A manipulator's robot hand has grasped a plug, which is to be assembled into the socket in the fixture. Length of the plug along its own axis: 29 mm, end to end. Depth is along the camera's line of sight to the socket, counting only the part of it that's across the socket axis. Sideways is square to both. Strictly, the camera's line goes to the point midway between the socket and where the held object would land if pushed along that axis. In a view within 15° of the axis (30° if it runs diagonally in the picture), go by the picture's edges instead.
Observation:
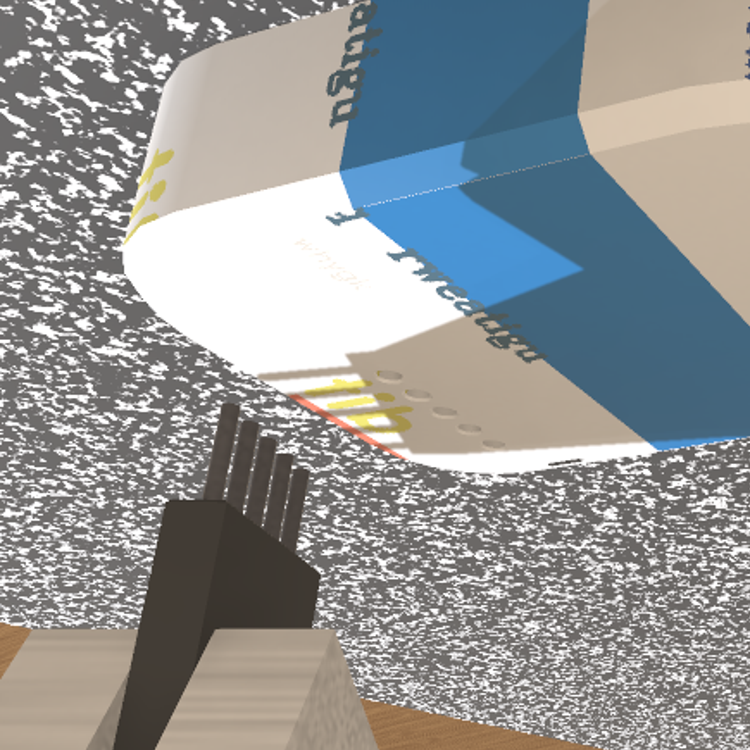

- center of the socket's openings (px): (444, 413)
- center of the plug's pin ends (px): (268, 440)
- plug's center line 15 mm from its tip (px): (234, 618)
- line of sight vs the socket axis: 66 degrees
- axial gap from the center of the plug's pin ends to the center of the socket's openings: 2 mm
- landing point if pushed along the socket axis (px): (272, 418)

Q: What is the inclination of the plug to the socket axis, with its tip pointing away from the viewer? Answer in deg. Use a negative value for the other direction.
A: -2

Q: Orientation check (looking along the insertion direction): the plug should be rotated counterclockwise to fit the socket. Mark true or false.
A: True

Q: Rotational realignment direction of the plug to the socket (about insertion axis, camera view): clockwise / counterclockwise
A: counterclockwise

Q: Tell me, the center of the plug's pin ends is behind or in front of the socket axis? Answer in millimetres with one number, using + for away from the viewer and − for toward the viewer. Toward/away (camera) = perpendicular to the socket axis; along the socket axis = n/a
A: 6

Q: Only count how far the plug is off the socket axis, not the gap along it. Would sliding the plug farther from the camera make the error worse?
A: Yes
